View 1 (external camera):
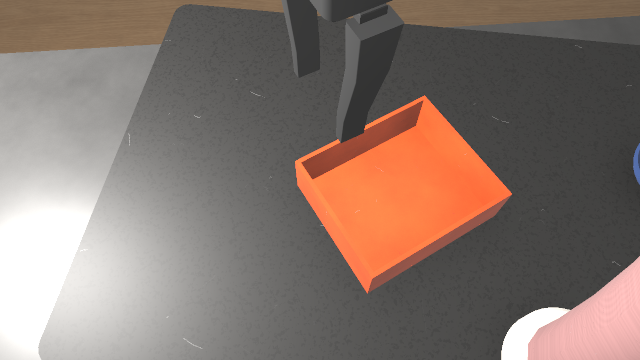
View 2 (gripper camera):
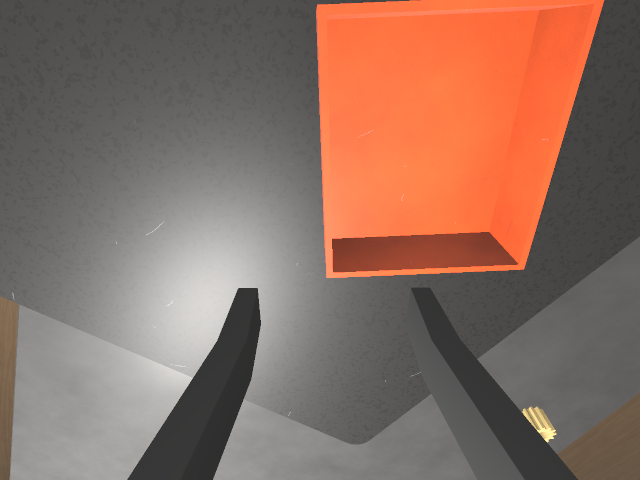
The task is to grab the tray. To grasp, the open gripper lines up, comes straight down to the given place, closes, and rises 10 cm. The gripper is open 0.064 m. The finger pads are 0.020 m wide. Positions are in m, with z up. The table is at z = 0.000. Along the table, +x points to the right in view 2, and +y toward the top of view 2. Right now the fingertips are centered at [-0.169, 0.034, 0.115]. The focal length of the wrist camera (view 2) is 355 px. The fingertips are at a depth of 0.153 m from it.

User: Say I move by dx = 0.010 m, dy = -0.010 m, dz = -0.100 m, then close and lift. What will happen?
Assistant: It's held firmly, and lifts cleanly.
